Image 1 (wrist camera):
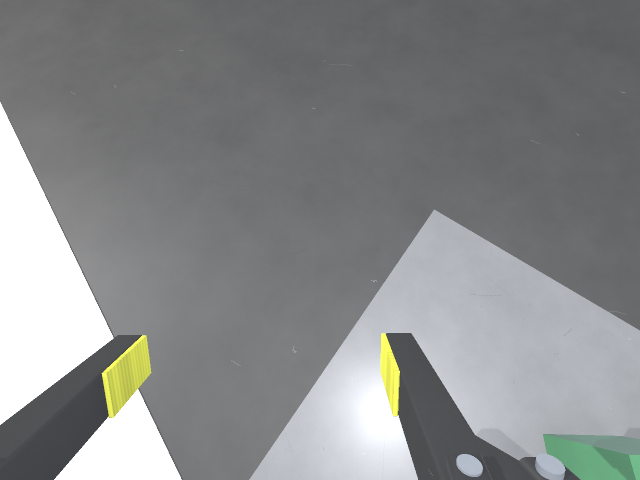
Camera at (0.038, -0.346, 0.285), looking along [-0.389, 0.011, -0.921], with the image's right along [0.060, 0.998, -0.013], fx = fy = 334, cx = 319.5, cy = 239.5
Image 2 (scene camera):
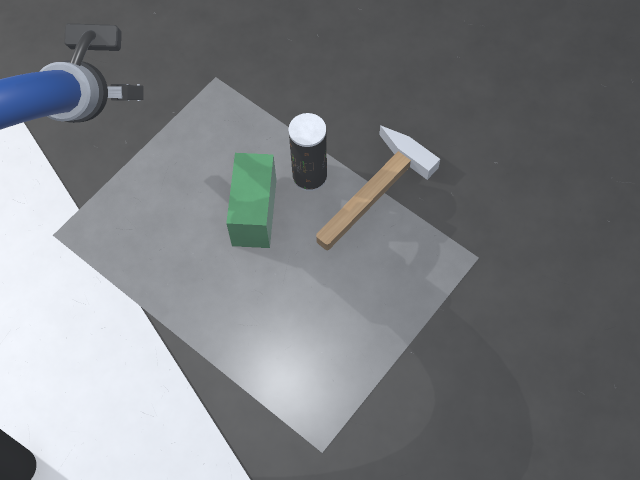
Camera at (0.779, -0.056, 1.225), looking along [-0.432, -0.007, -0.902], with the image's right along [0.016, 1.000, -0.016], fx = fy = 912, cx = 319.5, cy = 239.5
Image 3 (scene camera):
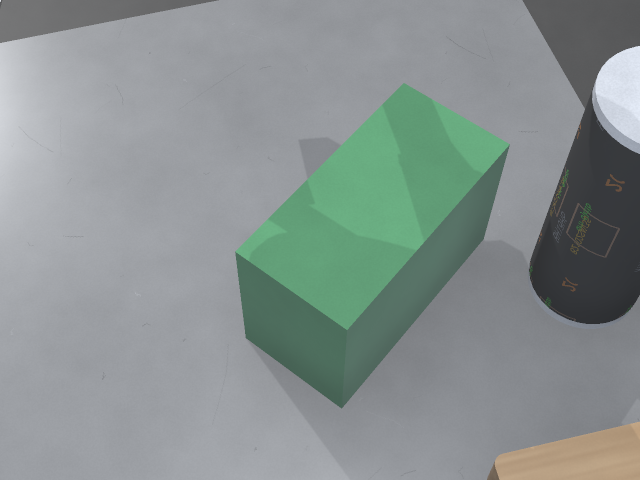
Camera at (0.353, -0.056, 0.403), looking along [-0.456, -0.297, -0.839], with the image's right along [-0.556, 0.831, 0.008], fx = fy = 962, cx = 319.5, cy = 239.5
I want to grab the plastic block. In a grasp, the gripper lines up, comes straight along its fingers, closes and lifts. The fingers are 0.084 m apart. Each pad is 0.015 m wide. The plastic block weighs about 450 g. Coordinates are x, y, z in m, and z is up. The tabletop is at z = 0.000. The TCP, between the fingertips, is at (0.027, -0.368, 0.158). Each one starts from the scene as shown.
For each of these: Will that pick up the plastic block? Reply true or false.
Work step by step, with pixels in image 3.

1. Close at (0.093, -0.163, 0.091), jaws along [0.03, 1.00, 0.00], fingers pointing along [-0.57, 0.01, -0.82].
Open fingertips: (363, 53) and (531, 140)
Their height above the table: 0.091 m
Way in: clear.
Between the pads: nothing. They close 0.014 m short of it.
Answer: false

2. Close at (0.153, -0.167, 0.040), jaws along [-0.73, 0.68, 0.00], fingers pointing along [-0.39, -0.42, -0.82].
Open fingertips: (264, 272) and (447, 236)
Their height above the table: 0.040 m
Way in: a finger hits the plastic block at (272, 277).
Answer: false

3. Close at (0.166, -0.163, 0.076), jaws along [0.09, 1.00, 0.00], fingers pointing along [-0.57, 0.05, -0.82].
Open fingertips: (274, 181) and (436, 291)
Their height above the table: 0.076 m
Way in: clear.
The fingers overlap it by 0.006 m from their tips.
Width at the pads: 0.056 m
Once gripped, the pads press on it head-on.
Weight: about 450 g
Center of mass: (372, 244)
The pads can hold that.
Answer: true

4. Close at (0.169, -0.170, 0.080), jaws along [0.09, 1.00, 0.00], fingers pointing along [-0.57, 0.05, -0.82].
Open fingertips: (255, 174) and (417, 284)
Their height above the table: 0.080 m
Way in: clear.
The fingers overlap it by 0.001 m from their tips.
They meet a corner or a slope.
That's too steep for friction to hold.
Answer: false

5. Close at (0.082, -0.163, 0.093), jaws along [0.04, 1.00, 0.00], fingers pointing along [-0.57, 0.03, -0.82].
Open fingertips: (378, 36) and (544, 123)
Their height above the table: 0.093 m
Way in: clear.
Between the pads: nothing. They close 0.023 m to the side of it.
Answer: false
